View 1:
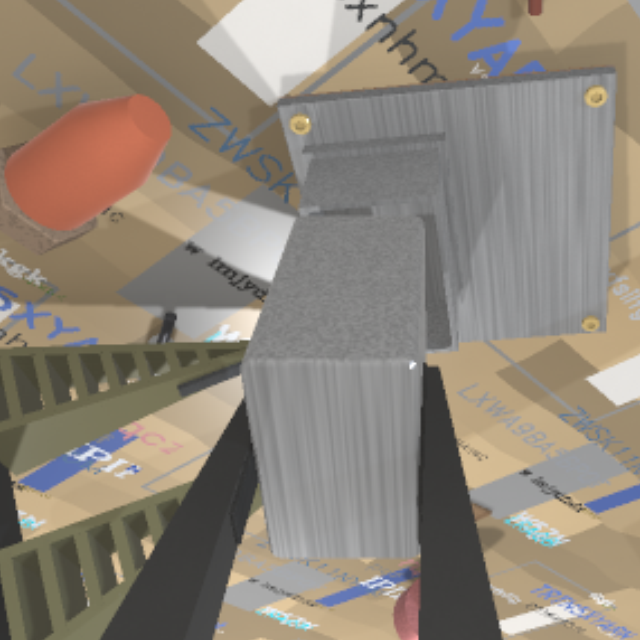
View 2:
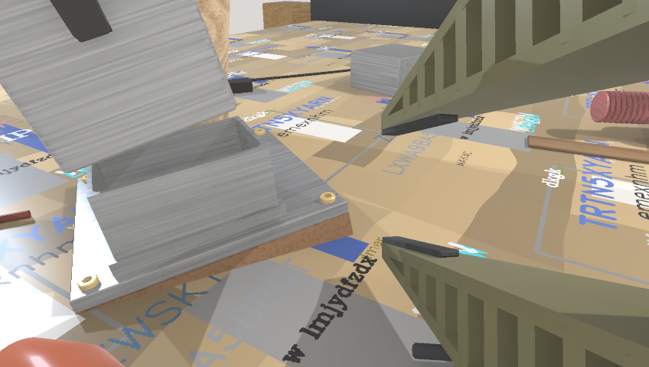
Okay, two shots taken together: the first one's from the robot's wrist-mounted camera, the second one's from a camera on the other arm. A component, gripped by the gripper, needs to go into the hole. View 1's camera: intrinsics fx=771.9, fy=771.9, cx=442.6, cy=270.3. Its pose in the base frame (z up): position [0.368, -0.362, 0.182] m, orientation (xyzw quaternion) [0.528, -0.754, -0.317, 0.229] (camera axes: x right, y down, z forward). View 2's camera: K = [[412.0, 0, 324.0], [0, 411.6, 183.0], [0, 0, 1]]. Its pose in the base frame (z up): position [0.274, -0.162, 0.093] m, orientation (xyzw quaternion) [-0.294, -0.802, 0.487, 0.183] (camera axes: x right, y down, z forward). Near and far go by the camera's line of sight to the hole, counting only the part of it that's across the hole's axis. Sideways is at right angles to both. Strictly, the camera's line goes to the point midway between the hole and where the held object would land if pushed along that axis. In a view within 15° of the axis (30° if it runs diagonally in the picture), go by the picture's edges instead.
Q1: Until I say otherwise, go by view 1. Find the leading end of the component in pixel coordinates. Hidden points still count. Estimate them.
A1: (364, 304)
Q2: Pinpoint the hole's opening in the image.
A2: (384, 285)
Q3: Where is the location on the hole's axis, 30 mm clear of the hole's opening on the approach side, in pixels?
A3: (377, 365)
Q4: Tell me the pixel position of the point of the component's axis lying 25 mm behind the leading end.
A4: (354, 363)
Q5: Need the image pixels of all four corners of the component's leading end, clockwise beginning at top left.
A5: (296, 217), (421, 217), (424, 381), (314, 381)
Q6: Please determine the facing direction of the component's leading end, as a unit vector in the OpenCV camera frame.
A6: [0.00, -0.50, 0.86]
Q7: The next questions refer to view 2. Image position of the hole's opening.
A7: (174, 149)
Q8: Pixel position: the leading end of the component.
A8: (154, 123)
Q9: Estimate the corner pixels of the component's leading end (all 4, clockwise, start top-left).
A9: (81, 136), (221, 84), (236, 109), (66, 174)
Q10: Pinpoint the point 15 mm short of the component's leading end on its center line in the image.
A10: (130, 79)
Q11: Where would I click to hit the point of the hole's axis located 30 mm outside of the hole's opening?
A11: (148, 62)
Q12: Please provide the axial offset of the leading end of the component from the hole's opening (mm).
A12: 12 mm
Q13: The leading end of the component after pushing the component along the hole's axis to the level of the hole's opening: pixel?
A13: (164, 157)
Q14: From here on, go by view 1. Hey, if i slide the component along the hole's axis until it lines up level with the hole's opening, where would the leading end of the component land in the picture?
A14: (367, 275)
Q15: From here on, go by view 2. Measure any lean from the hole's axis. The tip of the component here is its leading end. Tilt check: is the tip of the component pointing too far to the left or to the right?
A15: right
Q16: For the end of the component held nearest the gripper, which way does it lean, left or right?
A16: left
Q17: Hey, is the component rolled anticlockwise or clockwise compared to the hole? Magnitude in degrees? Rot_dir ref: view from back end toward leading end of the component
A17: clockwise, 6°
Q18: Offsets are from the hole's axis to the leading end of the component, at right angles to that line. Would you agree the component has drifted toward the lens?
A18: Yes
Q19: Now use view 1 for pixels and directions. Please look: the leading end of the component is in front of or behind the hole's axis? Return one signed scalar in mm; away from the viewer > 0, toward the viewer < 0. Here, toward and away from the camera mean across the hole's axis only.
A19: -3
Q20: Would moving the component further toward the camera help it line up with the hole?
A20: No
